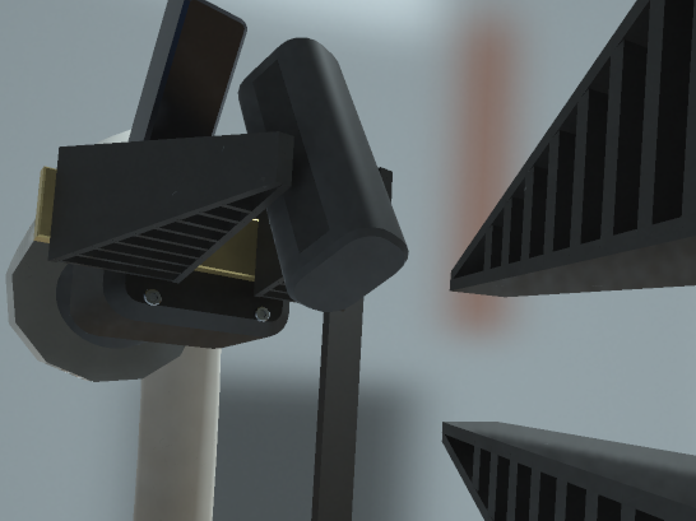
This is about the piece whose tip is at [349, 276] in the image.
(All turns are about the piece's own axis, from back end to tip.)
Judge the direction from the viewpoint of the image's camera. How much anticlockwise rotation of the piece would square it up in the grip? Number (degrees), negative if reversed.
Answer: 19

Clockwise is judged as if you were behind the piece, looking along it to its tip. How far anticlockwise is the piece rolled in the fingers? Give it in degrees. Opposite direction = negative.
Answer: 19
